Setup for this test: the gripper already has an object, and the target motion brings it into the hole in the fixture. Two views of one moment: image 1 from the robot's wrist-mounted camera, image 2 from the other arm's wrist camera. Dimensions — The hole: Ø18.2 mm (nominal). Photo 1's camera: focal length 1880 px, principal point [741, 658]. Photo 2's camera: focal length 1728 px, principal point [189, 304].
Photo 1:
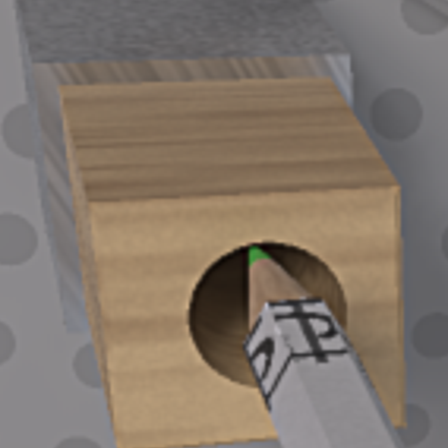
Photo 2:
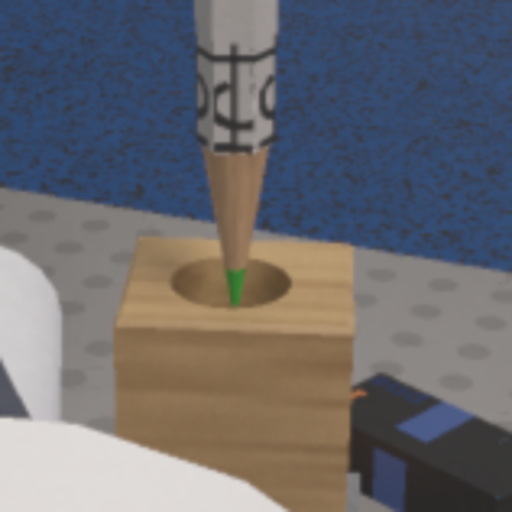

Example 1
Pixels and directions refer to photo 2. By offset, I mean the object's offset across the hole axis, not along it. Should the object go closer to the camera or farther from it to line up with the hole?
Farther
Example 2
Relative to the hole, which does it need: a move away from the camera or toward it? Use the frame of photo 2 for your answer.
away
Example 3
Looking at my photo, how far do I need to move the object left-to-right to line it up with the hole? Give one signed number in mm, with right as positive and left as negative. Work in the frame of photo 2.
-1 mm
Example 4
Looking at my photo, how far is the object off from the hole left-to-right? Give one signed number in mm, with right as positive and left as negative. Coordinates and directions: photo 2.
+1 mm
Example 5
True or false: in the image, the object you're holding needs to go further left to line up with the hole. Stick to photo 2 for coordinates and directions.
True
